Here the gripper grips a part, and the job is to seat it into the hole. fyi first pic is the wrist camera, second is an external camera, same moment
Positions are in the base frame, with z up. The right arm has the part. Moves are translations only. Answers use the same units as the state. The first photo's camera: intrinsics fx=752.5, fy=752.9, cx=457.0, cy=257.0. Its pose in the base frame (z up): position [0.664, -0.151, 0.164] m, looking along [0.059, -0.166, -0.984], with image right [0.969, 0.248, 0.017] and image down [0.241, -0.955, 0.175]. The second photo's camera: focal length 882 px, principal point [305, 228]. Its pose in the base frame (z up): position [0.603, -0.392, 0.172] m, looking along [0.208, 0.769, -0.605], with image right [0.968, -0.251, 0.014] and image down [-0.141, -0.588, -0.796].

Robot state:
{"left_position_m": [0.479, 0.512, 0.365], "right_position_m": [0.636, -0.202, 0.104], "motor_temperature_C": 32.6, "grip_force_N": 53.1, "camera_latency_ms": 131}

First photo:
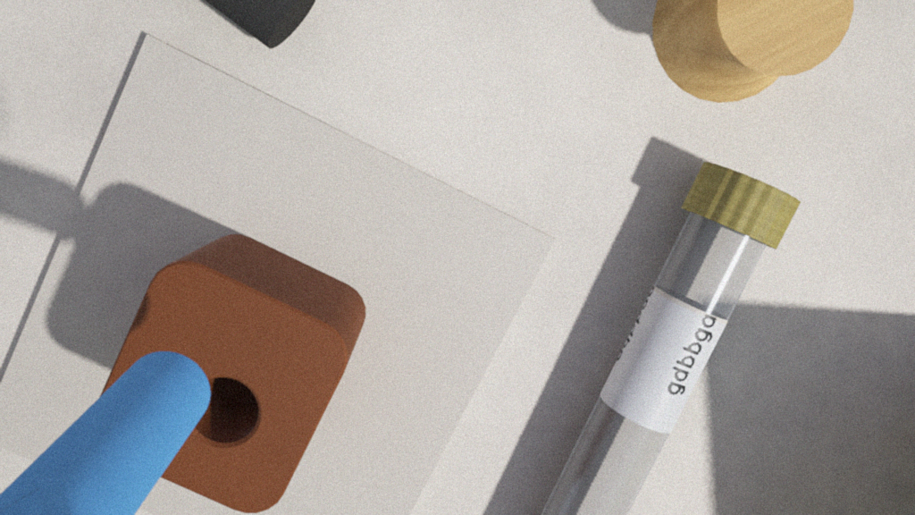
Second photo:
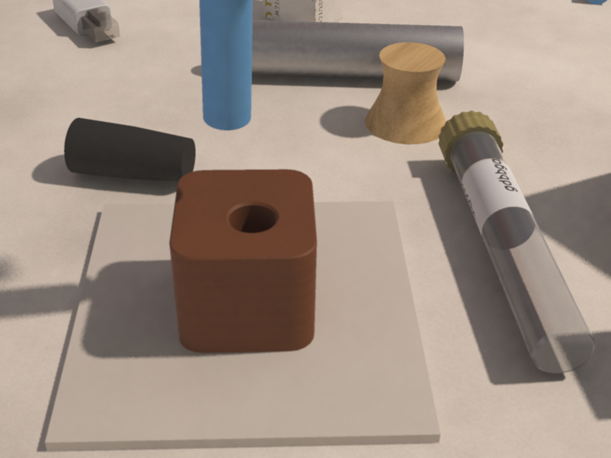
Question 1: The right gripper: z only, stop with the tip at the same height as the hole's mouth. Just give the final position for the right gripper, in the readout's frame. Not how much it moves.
[0.636, -0.202, 0.080]
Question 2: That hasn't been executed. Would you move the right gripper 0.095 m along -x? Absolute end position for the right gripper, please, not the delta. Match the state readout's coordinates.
[0.541, -0.202, 0.104]
